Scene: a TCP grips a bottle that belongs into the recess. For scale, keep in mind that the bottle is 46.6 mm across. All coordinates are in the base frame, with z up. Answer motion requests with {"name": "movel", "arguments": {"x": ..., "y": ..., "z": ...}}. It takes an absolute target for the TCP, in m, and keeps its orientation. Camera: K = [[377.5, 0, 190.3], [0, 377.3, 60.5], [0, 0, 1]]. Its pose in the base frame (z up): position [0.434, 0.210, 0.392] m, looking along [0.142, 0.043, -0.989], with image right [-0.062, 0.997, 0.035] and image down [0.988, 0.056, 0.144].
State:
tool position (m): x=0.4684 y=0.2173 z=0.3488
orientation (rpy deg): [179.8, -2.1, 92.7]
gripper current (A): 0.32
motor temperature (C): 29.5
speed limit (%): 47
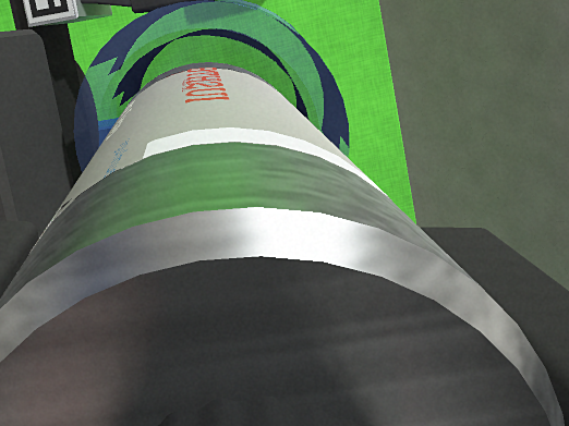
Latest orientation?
[179.8, -2.1, 92.7]
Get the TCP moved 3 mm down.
{"name": "movel", "arguments": {"x": 0.4684, "y": 0.2173, "z": 0.3458}}
